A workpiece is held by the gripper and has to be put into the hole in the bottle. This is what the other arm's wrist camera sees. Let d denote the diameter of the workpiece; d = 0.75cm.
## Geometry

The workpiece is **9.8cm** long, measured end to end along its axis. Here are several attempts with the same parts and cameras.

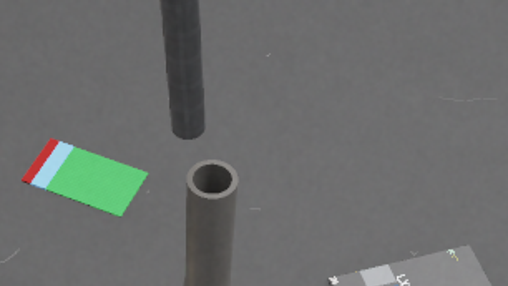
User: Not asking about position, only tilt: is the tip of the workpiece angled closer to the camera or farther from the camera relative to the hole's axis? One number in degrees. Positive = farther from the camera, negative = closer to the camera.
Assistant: 2
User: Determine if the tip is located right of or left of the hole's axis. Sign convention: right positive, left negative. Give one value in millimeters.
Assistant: -5.6
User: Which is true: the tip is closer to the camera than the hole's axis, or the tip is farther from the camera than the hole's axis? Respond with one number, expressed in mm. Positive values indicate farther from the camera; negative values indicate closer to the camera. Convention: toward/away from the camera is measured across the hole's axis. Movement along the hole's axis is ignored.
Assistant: 8.8
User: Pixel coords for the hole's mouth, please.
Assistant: [212, 179]

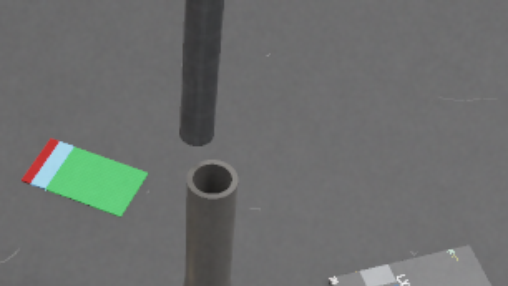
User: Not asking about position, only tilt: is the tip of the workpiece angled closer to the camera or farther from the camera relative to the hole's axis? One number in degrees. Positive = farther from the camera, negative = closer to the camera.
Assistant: -1
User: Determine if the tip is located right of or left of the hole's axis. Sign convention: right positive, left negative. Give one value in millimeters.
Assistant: -3.8
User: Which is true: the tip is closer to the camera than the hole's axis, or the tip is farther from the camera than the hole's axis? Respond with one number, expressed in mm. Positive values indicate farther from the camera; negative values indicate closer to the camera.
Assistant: 6.1
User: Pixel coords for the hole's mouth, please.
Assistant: [212, 179]

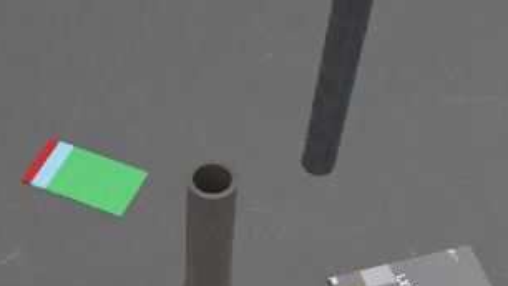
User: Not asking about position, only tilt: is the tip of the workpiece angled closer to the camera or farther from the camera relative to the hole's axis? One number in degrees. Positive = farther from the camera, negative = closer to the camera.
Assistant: 2
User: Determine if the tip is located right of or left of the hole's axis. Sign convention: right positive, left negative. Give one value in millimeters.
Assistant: 22.9
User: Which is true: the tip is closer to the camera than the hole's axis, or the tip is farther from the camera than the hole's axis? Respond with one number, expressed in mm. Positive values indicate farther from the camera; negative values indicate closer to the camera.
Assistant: 7.4
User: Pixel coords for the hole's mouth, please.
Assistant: [212, 179]
